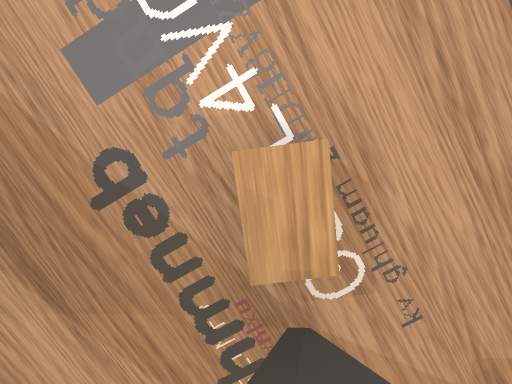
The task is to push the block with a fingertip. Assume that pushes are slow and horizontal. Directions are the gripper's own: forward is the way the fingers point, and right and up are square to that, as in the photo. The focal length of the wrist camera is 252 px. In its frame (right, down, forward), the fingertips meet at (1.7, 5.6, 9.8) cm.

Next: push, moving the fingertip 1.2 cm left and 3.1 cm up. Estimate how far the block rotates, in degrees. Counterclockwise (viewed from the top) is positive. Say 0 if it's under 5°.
-9

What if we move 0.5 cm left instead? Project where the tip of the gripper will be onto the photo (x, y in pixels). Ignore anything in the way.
(285, 335)
